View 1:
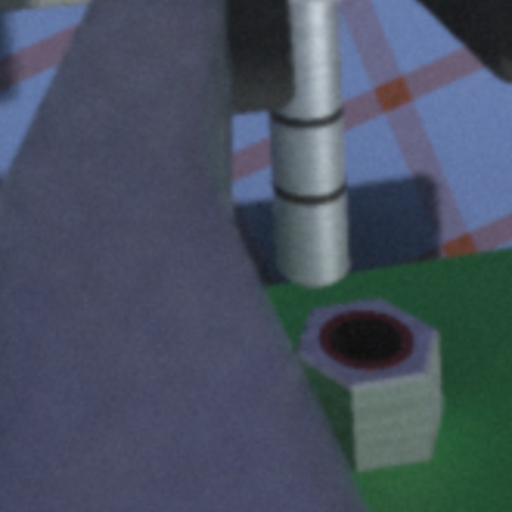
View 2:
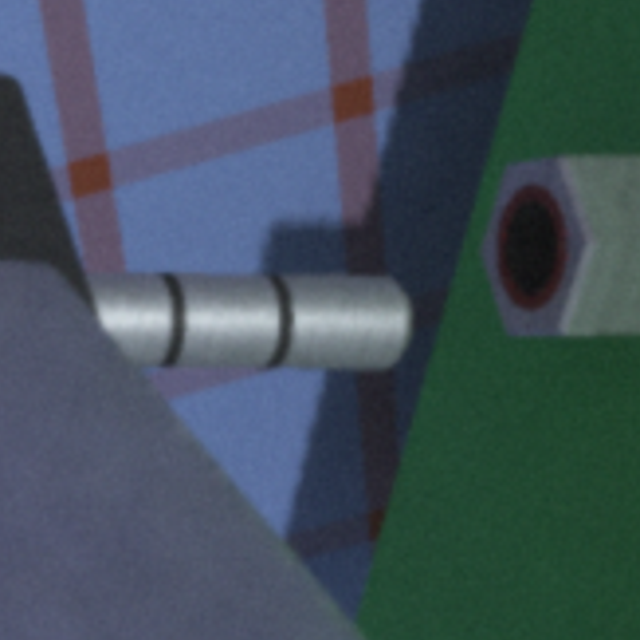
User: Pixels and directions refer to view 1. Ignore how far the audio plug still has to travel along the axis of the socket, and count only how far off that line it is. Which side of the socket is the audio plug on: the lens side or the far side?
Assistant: the lens side
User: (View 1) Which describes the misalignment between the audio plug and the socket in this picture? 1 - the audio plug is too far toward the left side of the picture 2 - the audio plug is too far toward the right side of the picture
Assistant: 1
